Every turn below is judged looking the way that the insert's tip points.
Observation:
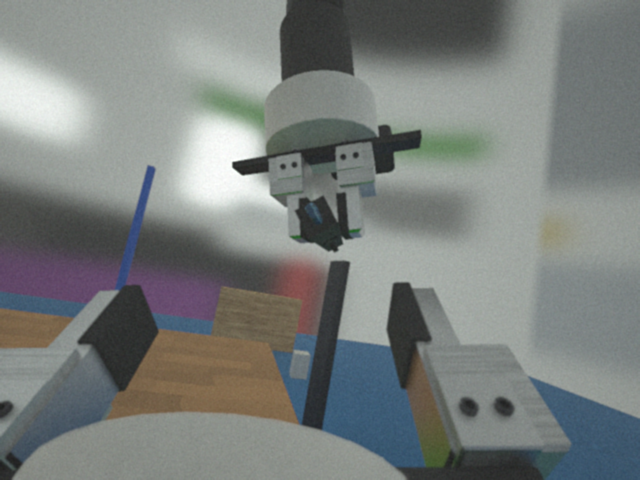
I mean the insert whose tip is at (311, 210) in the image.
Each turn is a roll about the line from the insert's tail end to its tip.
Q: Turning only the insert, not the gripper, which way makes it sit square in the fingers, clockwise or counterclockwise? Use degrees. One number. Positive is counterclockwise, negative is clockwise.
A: 23
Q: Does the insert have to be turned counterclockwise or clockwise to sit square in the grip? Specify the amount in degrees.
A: Counterclockwise, 23°
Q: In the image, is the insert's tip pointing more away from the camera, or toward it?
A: Toward
